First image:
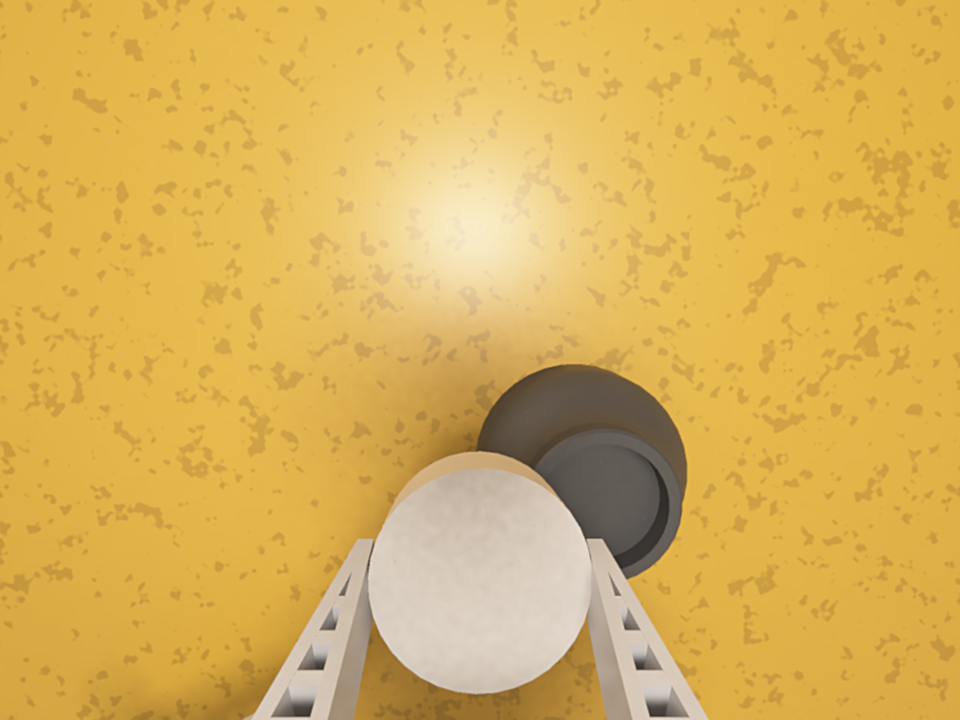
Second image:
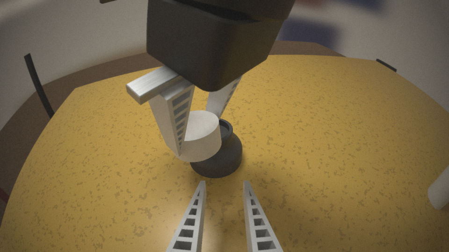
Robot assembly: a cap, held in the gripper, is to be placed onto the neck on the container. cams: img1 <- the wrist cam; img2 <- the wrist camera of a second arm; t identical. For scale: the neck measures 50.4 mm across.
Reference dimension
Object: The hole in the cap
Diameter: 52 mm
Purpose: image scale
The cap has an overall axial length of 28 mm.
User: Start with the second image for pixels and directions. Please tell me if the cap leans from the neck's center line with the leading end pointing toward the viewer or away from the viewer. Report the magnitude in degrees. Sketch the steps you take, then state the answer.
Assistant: If it were straight, the cap would be seen about 46° from end-on
It's seen about 51° from end-on
Its rear end leans 51 - 46 = 5° away from the viewer, so its leading end points toward the viewer
So: 5° toward
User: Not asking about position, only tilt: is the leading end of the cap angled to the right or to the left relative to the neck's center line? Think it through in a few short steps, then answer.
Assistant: Leading end at (196, 144)
20 mm back along its center line: (193, 129)
If it were straight, that would be at (194, 130)
The difference has a component of 1.3 px to the left
At about 0.95 px/mm, that's 1.3 / 0.95 = 1.4 mm
Its rear end leans asin(1.4 / 20) = 4° that way, so its leading end points to the right
So: right
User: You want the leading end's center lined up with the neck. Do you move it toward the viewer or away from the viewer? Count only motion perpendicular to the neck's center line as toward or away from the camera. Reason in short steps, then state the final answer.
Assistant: The second image: leading end at (196, 144), neck at (213, 128)
The first image: leading end at (477, 545), neck at (603, 508)
Let g be the gap along the axis, d the offset away from the second image's camera, and s the offset to the right in the second image
s ≈ -21.9 mm
In the second image it looks -16.1 mm out along the axis: 0.77 g + 0.64 d + 0.04 s = -16.1
In the first image it looks -37.4 mm across the axis (right is positive): 0.98 d + 0.19 s = -37.4
Solving: g = 8.4 mm, d = -33.9 mm
So: away
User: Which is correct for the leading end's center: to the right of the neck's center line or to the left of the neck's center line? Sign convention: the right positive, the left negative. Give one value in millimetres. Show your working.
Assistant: Leading end at (196, 144), neck at (213, 128)
Gap along the axis ≈ 8.6 mm
Pushed straight on, it lands at (197, 149)
Its miss has a component of 18.0 px to the left
Scale that way ≈ 0.82 px/mm
Offset = 18.0 / 0.82 = 22.0 mm
So: -22.0
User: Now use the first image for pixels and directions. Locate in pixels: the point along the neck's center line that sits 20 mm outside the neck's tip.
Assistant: (621, 535)
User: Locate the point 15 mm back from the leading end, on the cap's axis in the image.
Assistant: (479, 562)
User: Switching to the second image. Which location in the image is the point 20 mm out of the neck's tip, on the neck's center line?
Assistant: (212, 116)
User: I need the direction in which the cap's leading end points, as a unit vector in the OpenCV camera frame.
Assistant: [0.09, 0.82, 0.56]
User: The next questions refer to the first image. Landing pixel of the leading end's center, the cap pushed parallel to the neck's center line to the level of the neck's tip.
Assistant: (476, 533)
